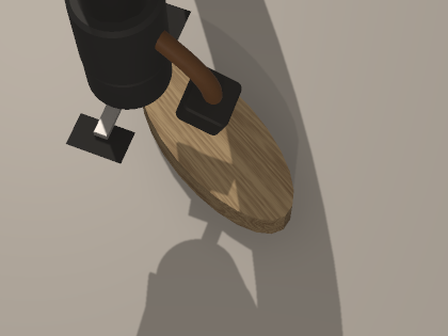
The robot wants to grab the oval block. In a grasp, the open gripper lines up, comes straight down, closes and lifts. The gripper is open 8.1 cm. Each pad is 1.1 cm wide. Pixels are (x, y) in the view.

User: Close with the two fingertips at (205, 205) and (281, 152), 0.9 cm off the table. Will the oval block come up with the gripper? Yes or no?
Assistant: Yes
